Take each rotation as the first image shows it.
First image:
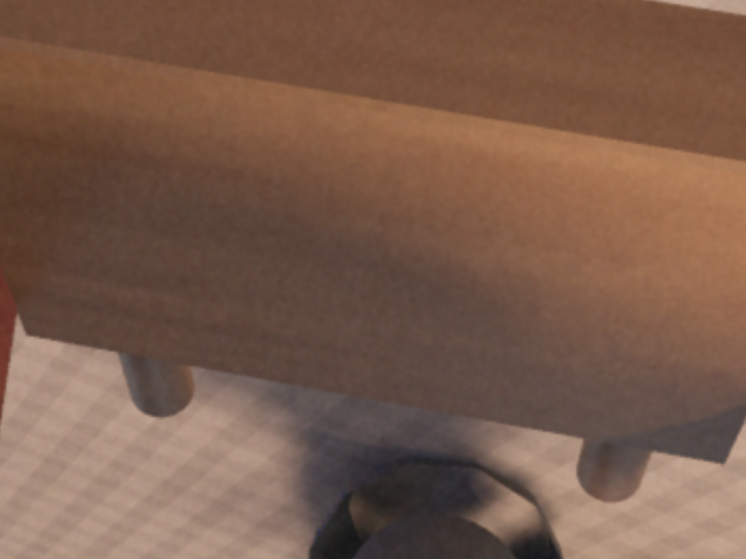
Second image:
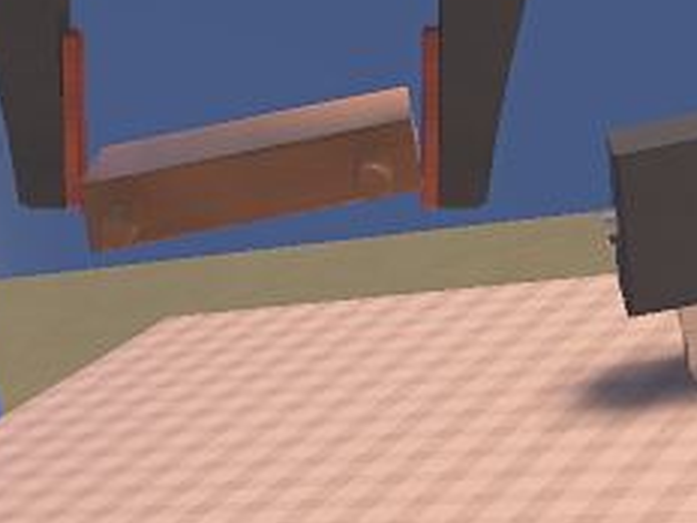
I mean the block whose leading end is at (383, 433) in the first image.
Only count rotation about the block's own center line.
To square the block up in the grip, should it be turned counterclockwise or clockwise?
counterclockwise
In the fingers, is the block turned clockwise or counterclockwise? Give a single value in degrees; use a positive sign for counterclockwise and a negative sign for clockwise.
-11.3
